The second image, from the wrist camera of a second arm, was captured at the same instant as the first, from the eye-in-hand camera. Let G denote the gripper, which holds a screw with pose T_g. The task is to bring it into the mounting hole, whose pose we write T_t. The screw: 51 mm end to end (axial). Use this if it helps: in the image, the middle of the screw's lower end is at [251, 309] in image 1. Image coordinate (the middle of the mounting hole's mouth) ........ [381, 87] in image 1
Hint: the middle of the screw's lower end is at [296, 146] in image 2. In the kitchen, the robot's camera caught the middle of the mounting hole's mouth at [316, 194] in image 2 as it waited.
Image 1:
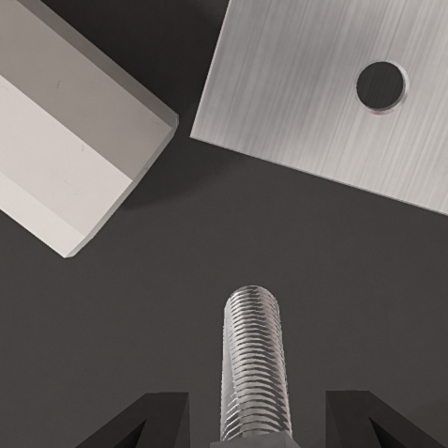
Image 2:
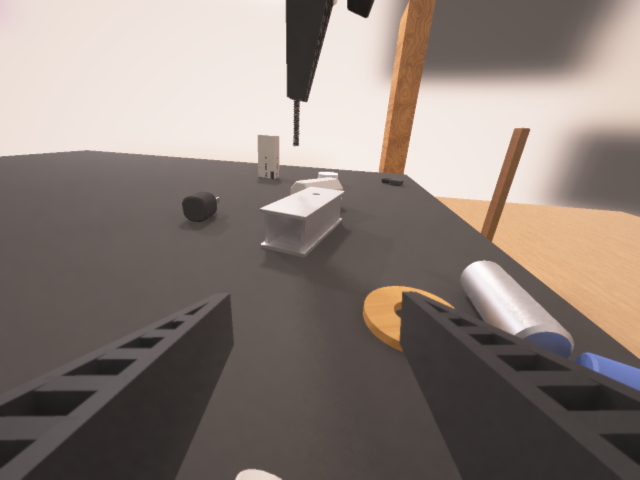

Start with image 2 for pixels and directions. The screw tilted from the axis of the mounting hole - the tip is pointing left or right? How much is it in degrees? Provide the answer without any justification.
1° right

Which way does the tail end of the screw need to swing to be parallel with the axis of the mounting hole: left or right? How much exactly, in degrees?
1° right

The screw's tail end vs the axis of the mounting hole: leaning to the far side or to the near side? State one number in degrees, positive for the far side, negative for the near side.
-1

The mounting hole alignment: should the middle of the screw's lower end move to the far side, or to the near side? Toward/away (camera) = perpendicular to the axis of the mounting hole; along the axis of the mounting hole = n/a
Near side

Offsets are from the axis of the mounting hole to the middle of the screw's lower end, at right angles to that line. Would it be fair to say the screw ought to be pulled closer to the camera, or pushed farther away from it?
pulled
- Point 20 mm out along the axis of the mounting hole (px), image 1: [398, 105]
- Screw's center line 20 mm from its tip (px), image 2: [296, 125]
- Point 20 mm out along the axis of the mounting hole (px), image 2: [318, 173]
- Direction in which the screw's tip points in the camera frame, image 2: [-0.05, 0.91, 0.41]
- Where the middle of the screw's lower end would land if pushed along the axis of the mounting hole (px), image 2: [294, 187]
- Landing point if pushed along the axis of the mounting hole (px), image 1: [251, 221]

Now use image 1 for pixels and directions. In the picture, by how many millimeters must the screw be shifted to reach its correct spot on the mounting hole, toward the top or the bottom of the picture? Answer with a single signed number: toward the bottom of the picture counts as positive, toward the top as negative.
-25.8 mm

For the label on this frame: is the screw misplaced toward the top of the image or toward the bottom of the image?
Bottom

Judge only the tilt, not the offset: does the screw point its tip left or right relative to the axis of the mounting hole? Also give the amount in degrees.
1° left

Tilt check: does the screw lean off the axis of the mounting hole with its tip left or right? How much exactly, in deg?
1° left
